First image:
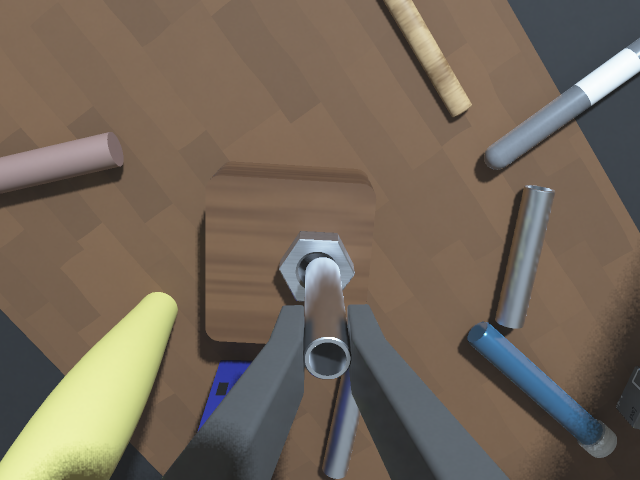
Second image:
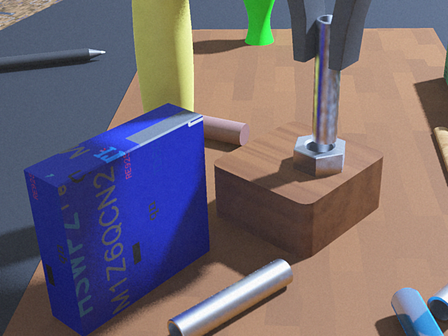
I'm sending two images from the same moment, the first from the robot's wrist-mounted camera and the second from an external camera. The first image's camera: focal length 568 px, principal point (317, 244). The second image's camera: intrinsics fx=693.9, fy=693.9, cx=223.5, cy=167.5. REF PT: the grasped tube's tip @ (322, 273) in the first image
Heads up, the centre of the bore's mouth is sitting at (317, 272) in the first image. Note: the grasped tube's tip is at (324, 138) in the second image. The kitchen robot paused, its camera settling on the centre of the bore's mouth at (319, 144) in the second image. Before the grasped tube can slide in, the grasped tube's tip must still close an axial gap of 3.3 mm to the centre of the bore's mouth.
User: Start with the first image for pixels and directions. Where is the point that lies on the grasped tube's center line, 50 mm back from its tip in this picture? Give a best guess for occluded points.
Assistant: (327, 350)
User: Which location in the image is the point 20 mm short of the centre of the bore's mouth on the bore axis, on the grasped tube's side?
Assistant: (317, 296)
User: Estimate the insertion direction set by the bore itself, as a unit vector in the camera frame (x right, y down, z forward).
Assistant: [0.00, -0.30, 0.95]
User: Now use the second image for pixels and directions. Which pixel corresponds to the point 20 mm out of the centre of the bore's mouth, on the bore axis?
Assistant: (321, 103)
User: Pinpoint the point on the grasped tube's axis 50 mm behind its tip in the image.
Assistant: (329, 29)
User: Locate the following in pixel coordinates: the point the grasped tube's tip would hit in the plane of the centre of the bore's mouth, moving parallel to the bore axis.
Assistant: (323, 145)
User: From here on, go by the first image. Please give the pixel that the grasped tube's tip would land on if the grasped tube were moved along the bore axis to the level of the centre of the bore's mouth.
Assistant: (322, 270)
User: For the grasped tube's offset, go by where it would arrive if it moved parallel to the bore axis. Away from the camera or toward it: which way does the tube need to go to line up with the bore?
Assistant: away
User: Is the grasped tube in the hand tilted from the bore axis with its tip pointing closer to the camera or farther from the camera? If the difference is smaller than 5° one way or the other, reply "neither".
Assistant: neither
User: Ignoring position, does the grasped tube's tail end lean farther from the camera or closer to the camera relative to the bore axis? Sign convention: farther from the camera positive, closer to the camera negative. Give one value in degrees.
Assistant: 1
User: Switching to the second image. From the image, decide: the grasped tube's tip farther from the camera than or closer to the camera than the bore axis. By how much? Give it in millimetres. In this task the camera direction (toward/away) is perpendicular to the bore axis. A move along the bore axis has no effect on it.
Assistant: 0 mm
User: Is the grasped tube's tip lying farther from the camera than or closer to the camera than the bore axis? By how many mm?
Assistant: 0 mm
